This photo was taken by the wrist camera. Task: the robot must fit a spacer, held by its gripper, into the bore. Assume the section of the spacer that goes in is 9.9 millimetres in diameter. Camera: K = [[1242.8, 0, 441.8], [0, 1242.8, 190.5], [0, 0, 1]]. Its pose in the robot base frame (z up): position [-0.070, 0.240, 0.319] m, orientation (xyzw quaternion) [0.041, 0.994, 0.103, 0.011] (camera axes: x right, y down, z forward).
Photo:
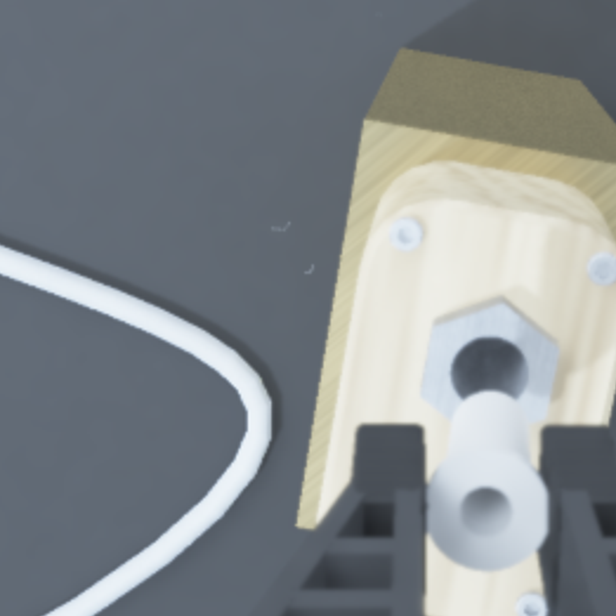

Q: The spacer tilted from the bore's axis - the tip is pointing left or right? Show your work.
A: Tip at (490, 429)
20 mm back along its center line: (487, 485)
If it were straight, that would be at (494, 499)
The difference has a component of 6.6 px left
At about 8.93 px/mm, that's 6.6 / 8.93 = 0.7 mm
Its back end leans asin(0.7 / 20) = 2° that way, so its tip points right
Answer: Right
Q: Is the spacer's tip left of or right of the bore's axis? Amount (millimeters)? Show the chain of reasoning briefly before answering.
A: Tip at (490, 429), bore at (489, 373)
Gap along the axis ≈ 12.0 mm
Pushed straight in, it lands at (488, 395)
Its miss has a component of 2.6 px left
Scale that way ≈ 7.3 px/mm
Offset = 2.6 / 7.3 = 0.4 mm
Answer: 0.4 mm left
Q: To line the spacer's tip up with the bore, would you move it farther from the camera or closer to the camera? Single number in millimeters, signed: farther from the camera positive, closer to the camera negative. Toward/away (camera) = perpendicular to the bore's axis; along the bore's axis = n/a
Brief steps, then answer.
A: Tip at (490, 429), bore at (489, 373)
Gap along the axis ≈ 12.0 mm
Pushed straight in, it lands at (488, 395)
Its miss has a component of 21.6 px farther from the camera
Scale that way ≈ 6.91 px/mm
Offset = 21.6 / 6.91 = 3.1 mm
Answer: -3.1
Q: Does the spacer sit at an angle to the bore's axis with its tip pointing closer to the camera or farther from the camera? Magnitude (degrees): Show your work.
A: Tip at (490, 429)
20 mm back along its center line: (487, 485)
If it were straight, that would be at (494, 499)
The difference has a component of 14.0 px closer to the camera
At about 8.29 px/mm, that's 14.0 / 8.29 = 1.7 mm
Its back end leans asin(1.7 / 20) = 5° that way, so its tip points farther from the camera
Answer: 5° farther
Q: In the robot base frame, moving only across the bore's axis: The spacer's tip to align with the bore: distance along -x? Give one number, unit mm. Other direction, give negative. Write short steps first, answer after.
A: Move right ≈ 0.4 mm, along [-1.00, 0.01, 0.00]
Move farther from the camera ≈ -3.1 mm, along [0.01, 1.00, 0.00]
x: 0.4 × -1.0 + -3.1 × 0.01 = -0.4 mm
Answer: +0.4
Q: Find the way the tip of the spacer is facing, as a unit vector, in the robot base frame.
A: [-0.04, 0.08, -1.00]
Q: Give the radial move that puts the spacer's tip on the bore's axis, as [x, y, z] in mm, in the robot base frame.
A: [-0.4, -3.1, 0.0]
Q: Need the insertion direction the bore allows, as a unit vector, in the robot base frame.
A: [0.00, 0.00, -1.00]
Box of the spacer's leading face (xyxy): [451, 391, 529, 466]
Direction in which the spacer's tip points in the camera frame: [0.06, -0.12, 0.99]
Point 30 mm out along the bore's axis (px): (495, 466)
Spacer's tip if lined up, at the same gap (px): (491, 406)
